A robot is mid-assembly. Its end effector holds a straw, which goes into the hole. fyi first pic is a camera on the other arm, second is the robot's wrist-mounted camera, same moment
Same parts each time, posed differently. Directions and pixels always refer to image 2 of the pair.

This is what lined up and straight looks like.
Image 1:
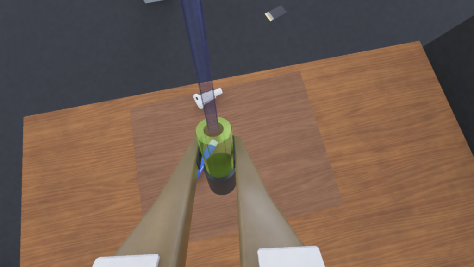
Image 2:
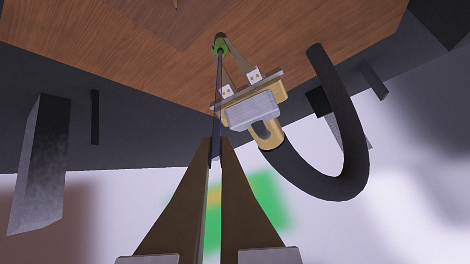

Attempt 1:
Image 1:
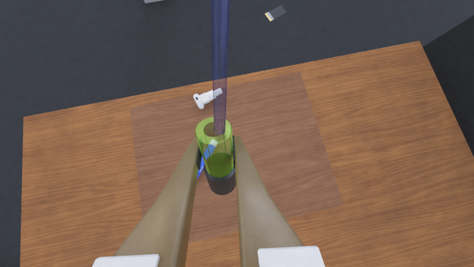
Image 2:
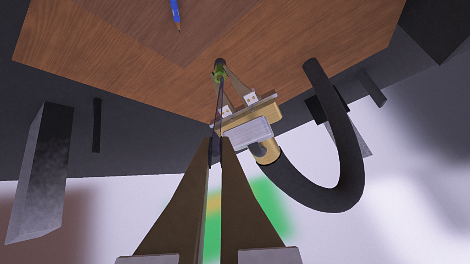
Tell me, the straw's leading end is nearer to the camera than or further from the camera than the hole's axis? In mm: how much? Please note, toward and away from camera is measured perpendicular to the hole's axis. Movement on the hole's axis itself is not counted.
0.3 mm further
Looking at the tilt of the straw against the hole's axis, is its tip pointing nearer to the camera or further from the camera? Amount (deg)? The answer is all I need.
11° further
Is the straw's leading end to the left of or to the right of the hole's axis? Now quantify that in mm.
3.5 mm right
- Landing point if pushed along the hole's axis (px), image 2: (222, 78)

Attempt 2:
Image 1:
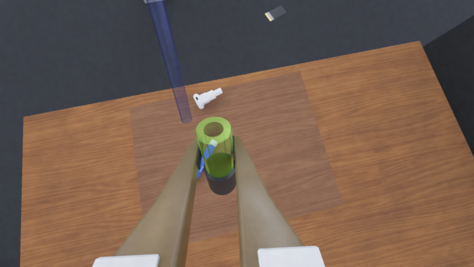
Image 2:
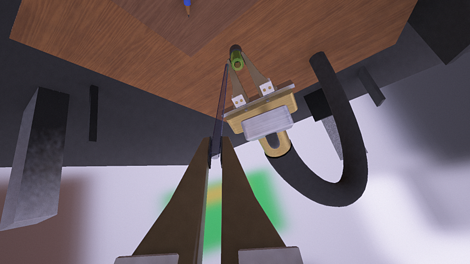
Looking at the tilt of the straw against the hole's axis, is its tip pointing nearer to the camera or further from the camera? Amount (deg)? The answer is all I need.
7° further
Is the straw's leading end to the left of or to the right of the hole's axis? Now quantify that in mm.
13.3 mm left
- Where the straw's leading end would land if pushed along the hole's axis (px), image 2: (227, 65)

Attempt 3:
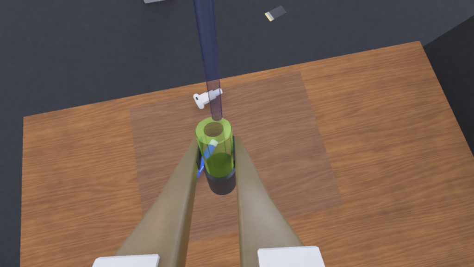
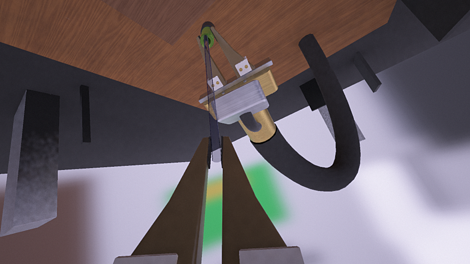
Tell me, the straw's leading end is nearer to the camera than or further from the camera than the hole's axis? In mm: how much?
4.5 mm nearer
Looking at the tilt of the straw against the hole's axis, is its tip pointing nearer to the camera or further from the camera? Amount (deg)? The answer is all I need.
3° nearer
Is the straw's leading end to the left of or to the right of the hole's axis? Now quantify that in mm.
2.0 mm left
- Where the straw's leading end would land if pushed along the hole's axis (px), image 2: (205, 36)

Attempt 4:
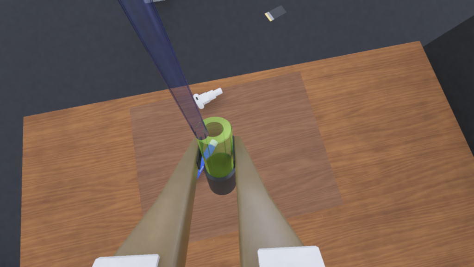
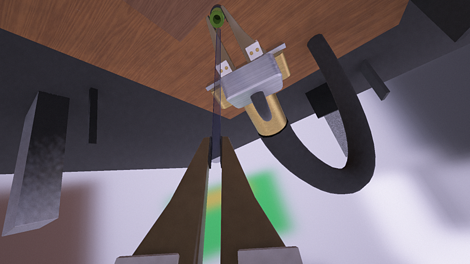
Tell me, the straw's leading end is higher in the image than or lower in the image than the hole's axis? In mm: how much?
9.0 mm lower
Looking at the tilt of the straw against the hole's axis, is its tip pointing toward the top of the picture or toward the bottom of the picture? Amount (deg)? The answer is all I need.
9° up
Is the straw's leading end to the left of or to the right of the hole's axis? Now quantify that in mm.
1.6 mm right
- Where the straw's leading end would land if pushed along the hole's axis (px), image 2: (218, 29)

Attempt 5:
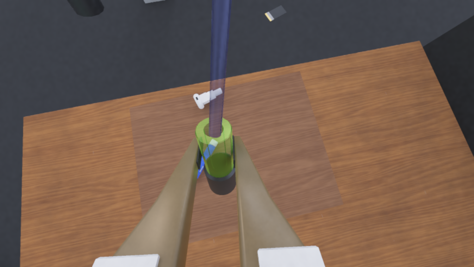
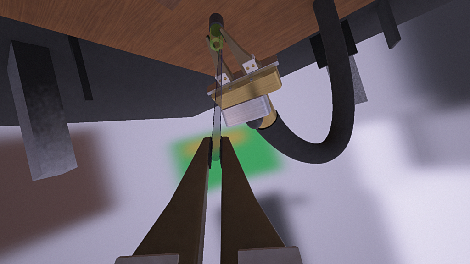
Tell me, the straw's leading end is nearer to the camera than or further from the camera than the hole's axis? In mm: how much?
5.0 mm further
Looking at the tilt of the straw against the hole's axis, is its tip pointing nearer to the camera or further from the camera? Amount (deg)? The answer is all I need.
18° further
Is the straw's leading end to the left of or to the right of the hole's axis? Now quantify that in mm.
4.7 mm right
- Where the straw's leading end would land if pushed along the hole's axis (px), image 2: (220, 49)
